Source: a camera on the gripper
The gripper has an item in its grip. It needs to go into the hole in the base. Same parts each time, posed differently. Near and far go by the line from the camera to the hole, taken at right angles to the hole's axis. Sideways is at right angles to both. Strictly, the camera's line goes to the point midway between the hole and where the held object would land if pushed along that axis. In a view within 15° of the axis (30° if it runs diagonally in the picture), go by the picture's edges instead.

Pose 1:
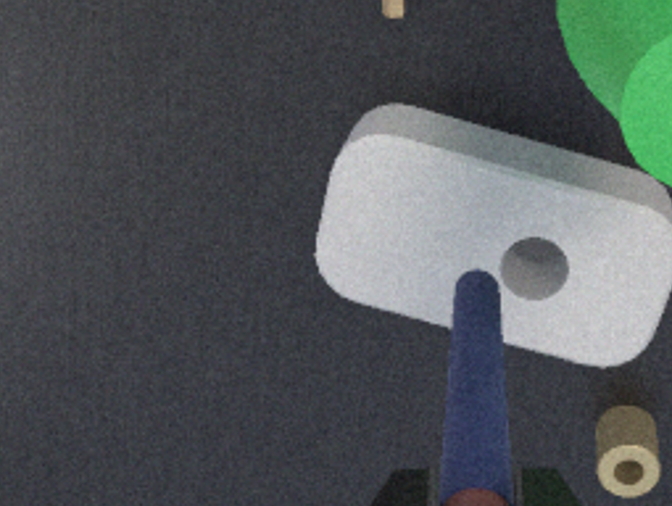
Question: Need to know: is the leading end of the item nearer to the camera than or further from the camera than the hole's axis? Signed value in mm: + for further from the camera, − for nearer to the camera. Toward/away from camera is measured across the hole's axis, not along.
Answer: -1
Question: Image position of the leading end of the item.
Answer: (477, 269)
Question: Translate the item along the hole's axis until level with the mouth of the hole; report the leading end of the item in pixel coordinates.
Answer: (479, 258)
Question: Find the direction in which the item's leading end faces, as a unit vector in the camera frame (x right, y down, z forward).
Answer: [0.01, -0.33, 0.94]

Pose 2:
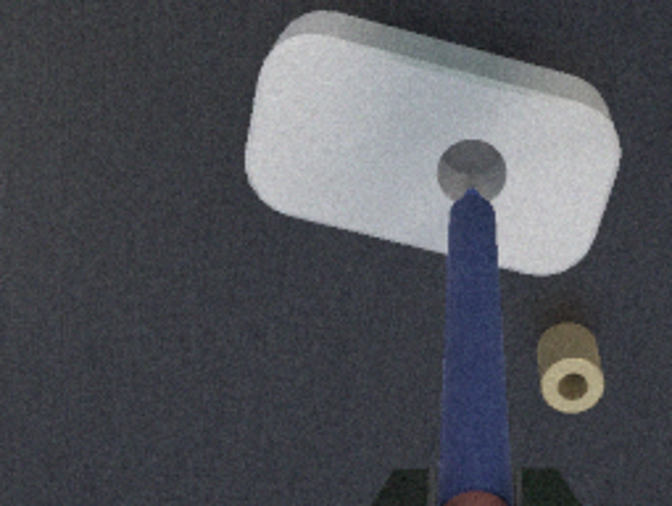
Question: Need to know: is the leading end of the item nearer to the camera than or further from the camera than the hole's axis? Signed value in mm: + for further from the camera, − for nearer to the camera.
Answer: 0
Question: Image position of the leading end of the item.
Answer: (471, 187)
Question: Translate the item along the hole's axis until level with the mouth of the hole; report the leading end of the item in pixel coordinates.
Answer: (471, 173)
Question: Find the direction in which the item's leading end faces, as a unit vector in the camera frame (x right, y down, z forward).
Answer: [0.00, -0.48, 0.88]

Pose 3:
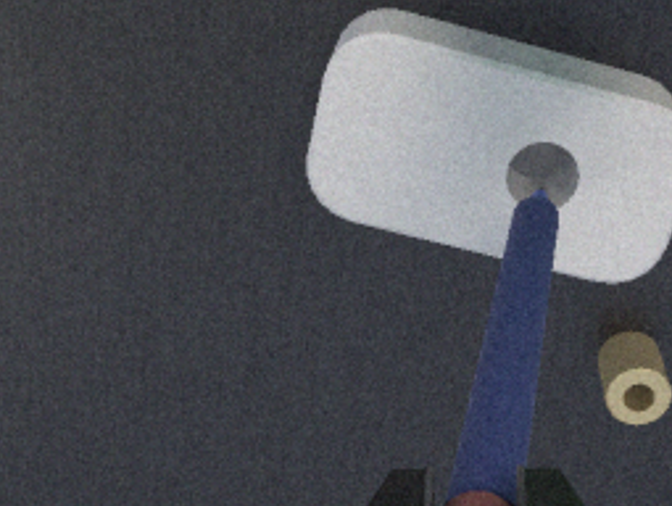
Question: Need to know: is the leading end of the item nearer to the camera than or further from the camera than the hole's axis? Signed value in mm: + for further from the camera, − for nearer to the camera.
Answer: 2
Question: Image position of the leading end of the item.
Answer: (541, 188)
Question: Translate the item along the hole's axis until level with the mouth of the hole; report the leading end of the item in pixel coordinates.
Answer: (541, 188)
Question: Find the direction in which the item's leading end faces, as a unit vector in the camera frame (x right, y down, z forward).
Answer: [0.12, -0.47, 0.87]

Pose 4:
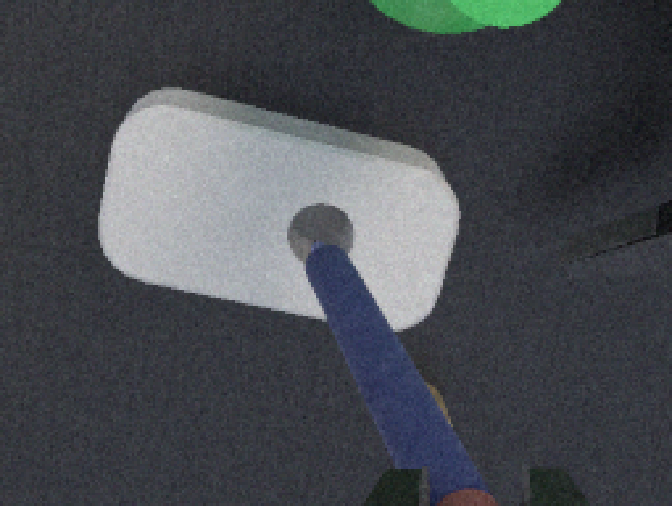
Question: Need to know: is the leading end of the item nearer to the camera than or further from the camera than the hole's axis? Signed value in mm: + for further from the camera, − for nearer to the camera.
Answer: -5
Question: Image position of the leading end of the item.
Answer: (314, 242)
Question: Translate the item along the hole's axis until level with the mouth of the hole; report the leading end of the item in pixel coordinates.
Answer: (311, 215)
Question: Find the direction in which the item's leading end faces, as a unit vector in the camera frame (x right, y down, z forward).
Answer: [-0.27, -0.38, 0.88]

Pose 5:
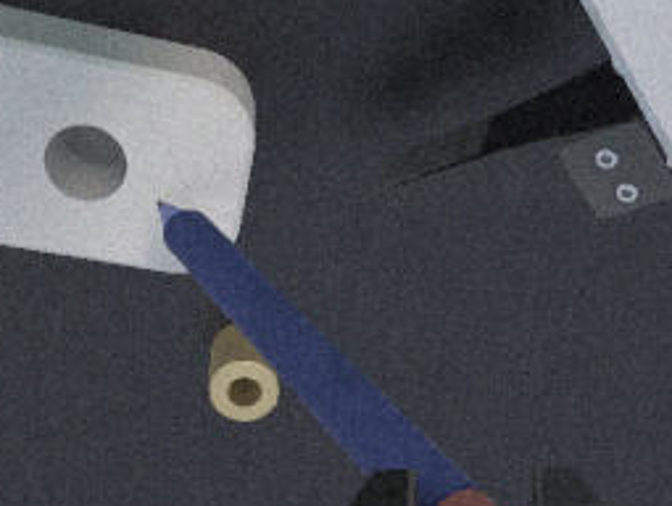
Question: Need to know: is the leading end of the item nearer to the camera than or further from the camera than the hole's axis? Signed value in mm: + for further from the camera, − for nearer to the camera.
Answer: 3
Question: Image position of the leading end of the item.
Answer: (159, 202)
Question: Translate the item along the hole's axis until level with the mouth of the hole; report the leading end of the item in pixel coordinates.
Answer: (159, 202)
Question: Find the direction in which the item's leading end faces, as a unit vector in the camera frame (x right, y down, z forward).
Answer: [-0.51, -0.43, 0.75]

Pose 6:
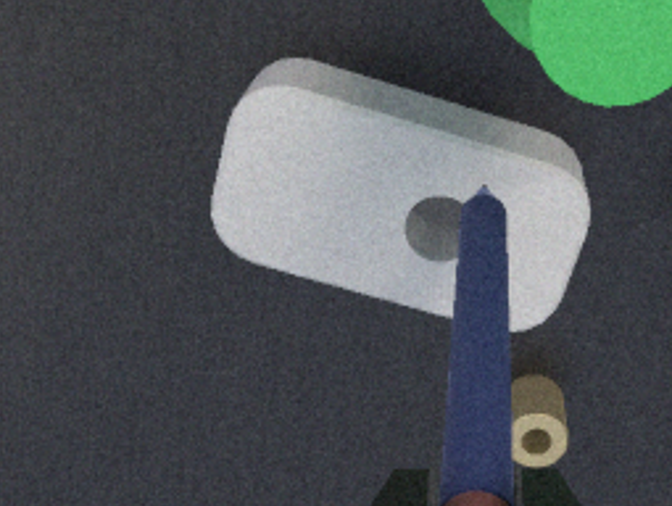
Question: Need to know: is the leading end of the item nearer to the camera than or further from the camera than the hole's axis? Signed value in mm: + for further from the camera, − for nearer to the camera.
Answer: -10
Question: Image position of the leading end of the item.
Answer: (484, 186)
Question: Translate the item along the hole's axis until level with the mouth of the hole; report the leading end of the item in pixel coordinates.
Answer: (484, 185)
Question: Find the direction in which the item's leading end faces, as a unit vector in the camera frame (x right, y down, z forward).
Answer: [0.02, -0.48, 0.88]

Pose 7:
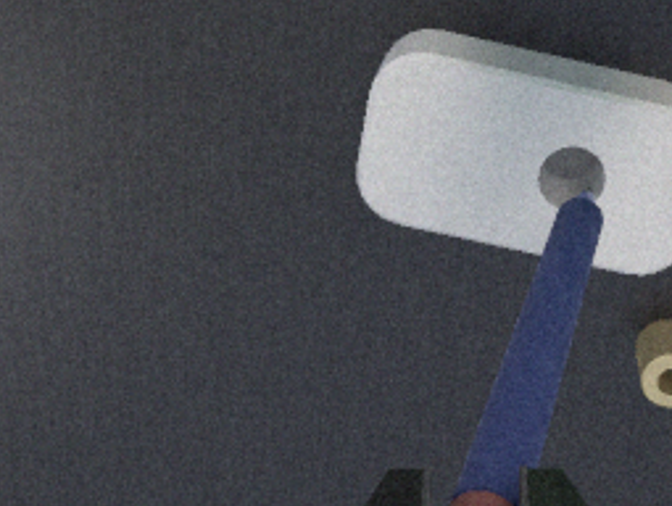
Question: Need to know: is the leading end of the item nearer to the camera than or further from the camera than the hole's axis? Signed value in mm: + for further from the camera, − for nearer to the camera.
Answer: -5
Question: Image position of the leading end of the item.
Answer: (589, 189)
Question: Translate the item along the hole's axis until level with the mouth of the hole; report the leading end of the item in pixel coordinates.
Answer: (585, 157)
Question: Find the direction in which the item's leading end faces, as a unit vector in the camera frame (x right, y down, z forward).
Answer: [0.20, -0.47, 0.86]
